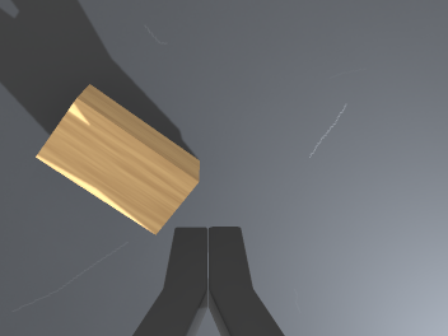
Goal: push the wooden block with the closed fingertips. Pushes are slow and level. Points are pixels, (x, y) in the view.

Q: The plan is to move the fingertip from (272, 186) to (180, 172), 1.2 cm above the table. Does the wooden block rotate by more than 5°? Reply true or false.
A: false
